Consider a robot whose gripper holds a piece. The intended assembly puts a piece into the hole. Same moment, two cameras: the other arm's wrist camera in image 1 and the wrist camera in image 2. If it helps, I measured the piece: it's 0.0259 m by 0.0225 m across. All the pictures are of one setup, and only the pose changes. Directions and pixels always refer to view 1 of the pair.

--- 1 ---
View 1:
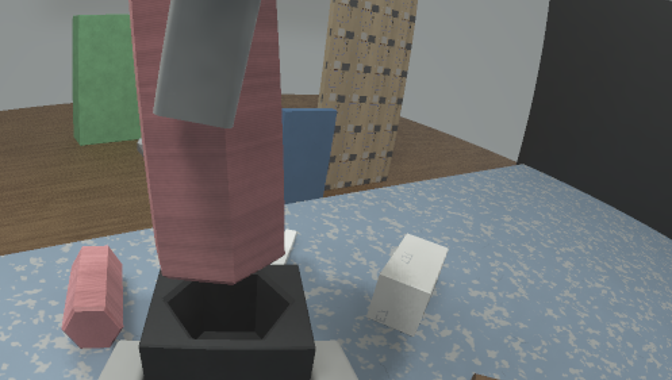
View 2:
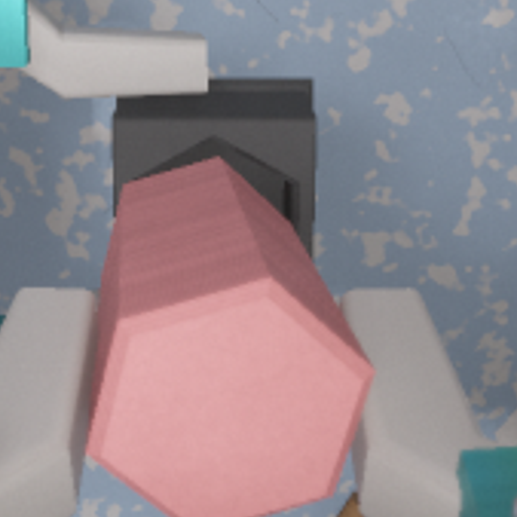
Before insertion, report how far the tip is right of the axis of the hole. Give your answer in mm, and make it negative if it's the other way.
-2.1
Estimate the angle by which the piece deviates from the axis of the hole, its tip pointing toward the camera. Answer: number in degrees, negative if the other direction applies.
5
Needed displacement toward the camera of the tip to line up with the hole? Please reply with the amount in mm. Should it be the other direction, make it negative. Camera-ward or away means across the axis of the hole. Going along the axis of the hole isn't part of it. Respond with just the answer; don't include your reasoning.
-2.5
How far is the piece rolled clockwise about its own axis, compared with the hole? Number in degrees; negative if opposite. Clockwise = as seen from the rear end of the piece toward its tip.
14

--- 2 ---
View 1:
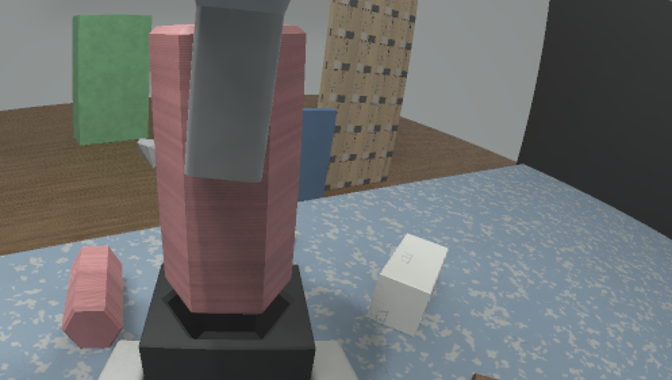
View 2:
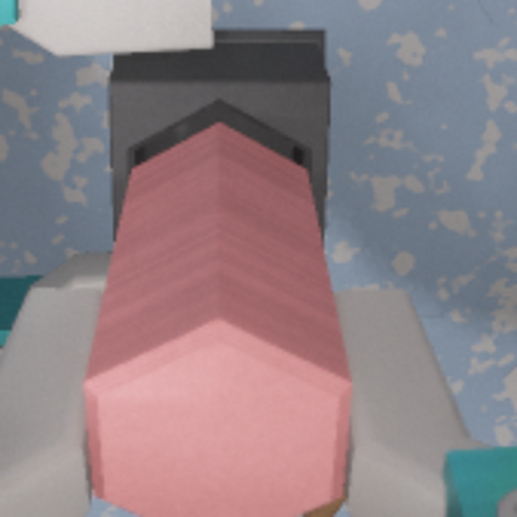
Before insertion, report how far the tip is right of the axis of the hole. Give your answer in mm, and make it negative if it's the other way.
-0.1
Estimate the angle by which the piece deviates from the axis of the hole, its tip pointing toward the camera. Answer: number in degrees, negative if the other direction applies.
0
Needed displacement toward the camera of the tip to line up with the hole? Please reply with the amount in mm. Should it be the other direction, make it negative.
0.0
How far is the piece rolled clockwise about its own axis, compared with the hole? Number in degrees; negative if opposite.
0

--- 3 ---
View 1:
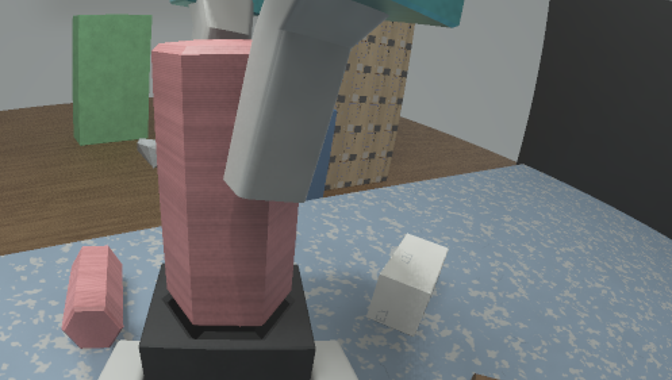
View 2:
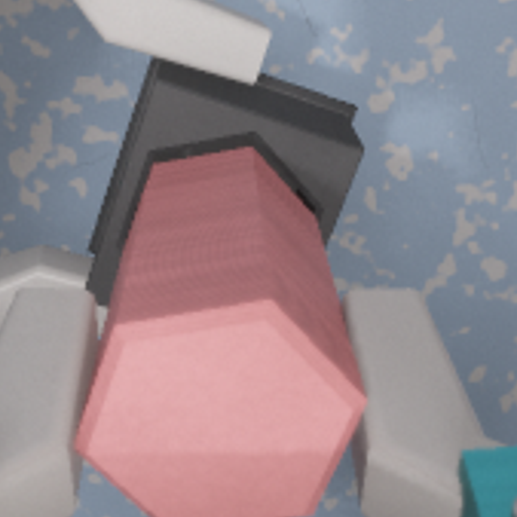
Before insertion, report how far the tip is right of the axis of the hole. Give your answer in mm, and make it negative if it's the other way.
0.1
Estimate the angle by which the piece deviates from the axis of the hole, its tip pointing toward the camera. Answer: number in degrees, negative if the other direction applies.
0
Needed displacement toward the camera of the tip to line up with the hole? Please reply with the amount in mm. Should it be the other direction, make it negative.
-0.1
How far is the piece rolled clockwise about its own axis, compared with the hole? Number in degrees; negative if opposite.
0
